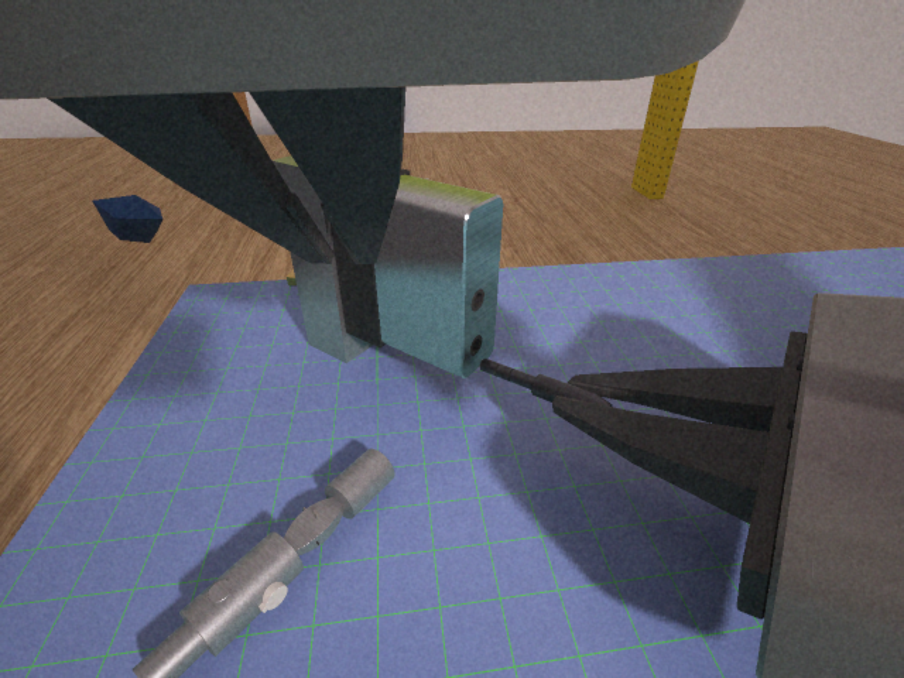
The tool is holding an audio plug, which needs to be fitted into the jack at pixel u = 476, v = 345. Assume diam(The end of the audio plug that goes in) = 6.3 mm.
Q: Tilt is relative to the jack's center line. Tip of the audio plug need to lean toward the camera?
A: Yes

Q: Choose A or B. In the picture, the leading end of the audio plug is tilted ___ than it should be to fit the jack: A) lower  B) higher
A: A

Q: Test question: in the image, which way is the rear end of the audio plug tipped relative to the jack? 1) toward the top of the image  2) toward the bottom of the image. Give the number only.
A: 1

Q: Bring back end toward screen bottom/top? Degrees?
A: Toward screen bottom, 1.9°

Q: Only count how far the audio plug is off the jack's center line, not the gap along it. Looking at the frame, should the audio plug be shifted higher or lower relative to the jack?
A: Higher

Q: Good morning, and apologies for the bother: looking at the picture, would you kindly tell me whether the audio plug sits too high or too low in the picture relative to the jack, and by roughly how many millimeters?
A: Too low, by 7.1 mm

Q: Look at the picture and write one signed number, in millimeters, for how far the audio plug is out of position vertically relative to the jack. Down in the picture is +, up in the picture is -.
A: +7.1 mm

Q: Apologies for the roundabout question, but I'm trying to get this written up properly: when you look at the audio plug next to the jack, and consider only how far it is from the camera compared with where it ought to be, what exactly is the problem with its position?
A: It's too far from the camera

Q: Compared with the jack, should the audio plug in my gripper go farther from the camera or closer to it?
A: It should go closer to the camera.

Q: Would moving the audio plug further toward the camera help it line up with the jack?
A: Yes
